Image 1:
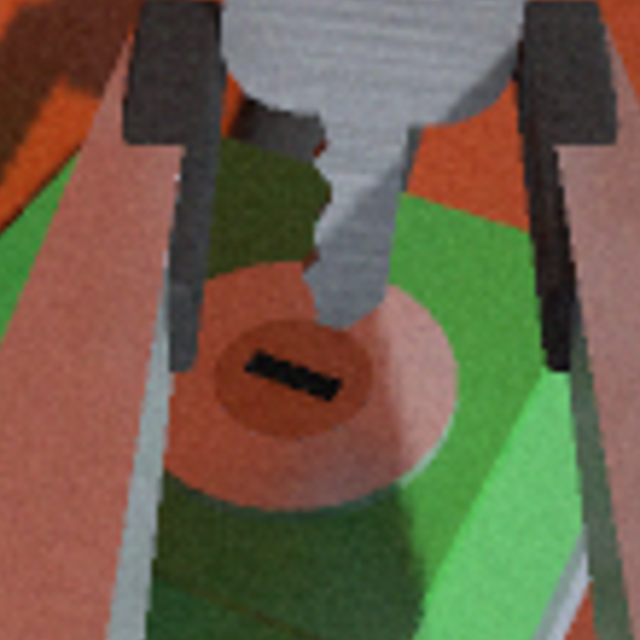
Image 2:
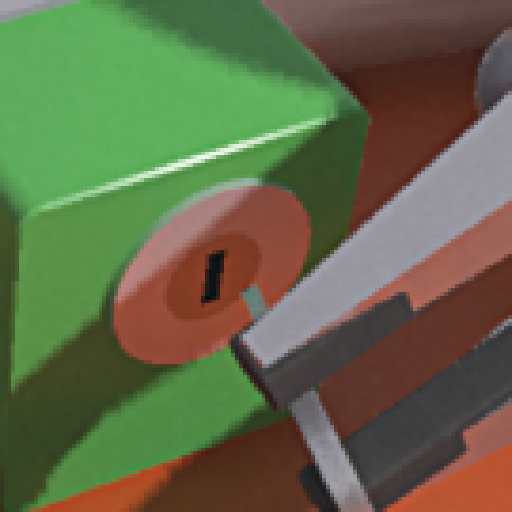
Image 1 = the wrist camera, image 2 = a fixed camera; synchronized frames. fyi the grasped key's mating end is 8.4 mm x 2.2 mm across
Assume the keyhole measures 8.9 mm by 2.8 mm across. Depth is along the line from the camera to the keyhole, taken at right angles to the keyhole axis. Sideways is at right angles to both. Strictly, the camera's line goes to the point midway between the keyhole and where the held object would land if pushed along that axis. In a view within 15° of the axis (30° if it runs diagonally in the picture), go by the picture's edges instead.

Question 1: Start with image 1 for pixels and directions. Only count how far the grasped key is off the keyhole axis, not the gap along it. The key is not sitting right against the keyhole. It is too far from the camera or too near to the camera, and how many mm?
Too near to the camera, by 2.0 mm.
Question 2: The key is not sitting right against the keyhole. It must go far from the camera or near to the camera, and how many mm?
Far from the camera, by 2.0 mm.
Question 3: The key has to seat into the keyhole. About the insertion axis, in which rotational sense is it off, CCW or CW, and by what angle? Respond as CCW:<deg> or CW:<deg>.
CCW:25
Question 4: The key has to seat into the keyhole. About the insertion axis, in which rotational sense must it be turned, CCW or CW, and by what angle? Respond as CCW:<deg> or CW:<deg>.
CW:25
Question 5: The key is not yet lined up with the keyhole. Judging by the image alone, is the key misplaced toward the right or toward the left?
Toward the right
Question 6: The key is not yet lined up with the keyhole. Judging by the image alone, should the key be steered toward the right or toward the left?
Toward the left
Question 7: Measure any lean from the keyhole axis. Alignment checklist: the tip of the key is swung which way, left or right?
left
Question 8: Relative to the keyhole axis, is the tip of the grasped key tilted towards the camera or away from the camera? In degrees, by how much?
11° towards
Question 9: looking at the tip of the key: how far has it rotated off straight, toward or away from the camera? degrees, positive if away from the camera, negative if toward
-11°
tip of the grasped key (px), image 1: [332, 320]
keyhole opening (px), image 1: [293, 376]
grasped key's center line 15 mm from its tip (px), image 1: [352, 164]
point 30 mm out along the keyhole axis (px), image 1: [286, 105]
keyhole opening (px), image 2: [213, 277]
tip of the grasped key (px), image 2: [251, 294]
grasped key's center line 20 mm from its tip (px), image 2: [304, 402]
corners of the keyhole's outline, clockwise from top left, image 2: [207, 254], [225, 248], [218, 299], [200, 305]
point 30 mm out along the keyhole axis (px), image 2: [338, 429]
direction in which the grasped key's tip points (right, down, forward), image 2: [-0.26, -0.68, 0.68]
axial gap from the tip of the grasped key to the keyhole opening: 8.4 mm
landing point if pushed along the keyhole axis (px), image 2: [217, 253]
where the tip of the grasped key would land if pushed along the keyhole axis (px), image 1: [333, 392]
